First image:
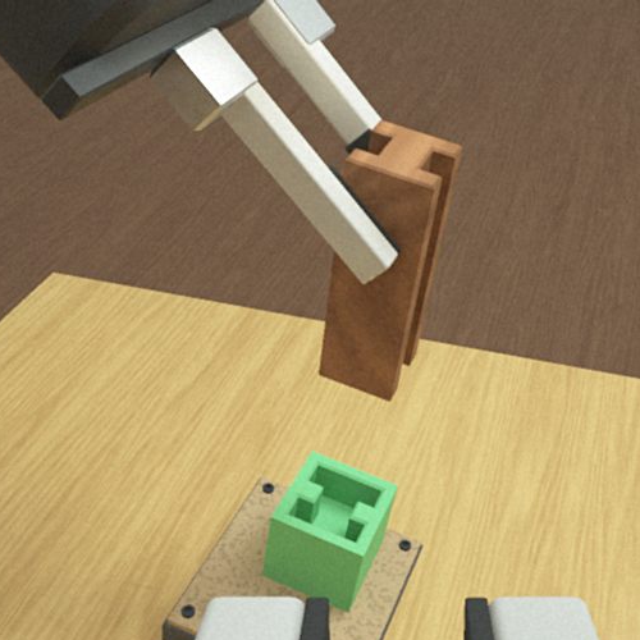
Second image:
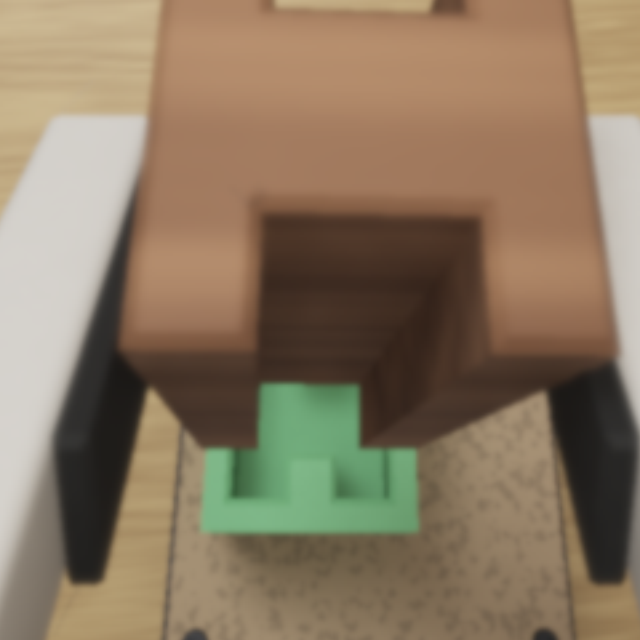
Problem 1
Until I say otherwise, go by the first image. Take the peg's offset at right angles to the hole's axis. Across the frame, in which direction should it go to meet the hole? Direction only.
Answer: left
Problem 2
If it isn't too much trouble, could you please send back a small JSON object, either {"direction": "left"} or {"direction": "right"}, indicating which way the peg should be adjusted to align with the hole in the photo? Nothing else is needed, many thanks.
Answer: {"direction": "left"}
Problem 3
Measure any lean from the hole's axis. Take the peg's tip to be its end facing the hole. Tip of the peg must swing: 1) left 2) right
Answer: 1
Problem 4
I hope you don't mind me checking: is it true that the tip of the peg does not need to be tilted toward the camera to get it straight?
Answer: No
